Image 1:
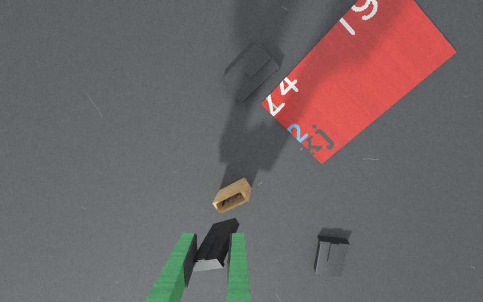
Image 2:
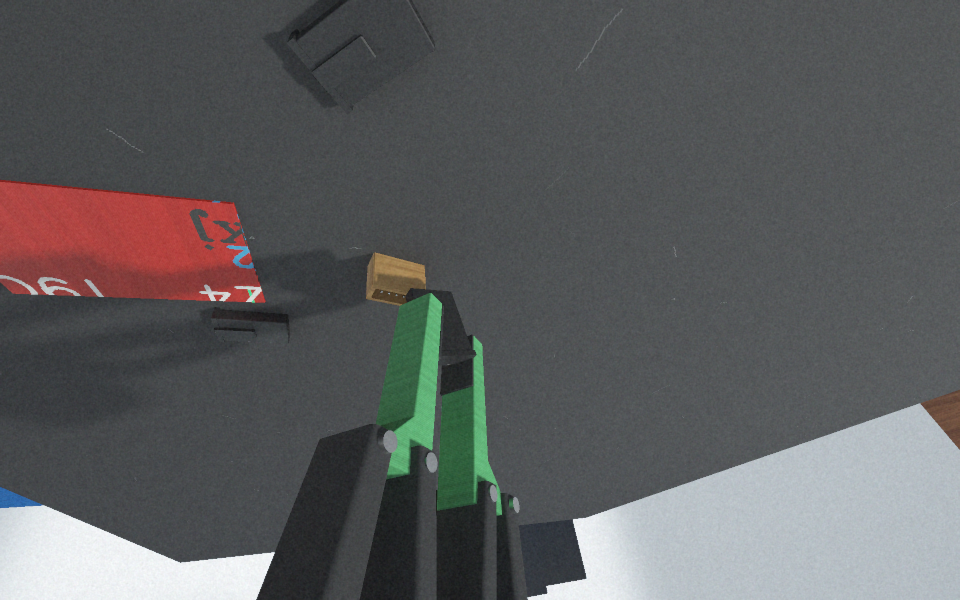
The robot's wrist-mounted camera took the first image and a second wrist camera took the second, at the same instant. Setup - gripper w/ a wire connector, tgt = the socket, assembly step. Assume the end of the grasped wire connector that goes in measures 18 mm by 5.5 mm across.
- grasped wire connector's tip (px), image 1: (226, 223)
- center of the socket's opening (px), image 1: (230, 202)
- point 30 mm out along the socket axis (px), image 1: (218, 234)
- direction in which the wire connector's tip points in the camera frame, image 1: [0.29, -0.39, 0.87]
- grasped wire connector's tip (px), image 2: (428, 293)
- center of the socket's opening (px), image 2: (396, 298)
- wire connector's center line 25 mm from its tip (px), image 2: (446, 349)
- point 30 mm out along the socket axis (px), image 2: (396, 365)
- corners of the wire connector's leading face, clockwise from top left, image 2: (410, 287), (451, 291), (445, 299), (404, 296)
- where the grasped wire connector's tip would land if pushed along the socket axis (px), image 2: (428, 287)
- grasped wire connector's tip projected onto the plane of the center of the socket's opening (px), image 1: (227, 220)

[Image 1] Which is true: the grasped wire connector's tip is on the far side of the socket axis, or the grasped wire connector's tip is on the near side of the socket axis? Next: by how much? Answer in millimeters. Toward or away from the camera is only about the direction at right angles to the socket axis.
far side, 13.8 mm

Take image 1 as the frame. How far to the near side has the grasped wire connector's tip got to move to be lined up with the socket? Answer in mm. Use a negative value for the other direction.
13.8

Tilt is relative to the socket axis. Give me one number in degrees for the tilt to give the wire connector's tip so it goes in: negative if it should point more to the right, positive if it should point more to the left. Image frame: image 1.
+6.7°

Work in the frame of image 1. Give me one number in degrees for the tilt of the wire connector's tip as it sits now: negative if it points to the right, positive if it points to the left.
-6.7°

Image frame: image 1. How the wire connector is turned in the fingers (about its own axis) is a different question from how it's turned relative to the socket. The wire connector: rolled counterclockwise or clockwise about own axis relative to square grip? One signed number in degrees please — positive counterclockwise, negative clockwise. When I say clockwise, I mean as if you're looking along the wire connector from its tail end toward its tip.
30.8

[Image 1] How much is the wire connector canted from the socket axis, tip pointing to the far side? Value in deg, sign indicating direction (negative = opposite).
-10.1

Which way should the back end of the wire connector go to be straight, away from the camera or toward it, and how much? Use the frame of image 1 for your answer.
Toward the camera, 10.1 degrees.

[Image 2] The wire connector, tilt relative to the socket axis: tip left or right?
left

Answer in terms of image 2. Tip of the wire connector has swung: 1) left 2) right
1

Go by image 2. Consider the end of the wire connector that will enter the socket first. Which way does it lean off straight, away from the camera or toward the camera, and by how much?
Toward the camera, 3.3°
